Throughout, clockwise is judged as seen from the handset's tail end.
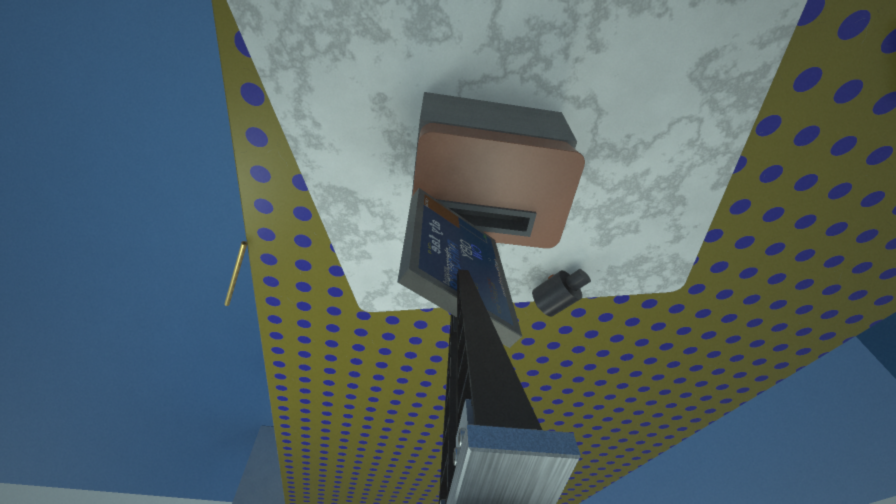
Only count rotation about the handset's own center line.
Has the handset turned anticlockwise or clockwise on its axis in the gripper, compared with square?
Clockwise
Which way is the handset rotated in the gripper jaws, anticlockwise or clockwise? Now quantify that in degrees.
Clockwise, 29°
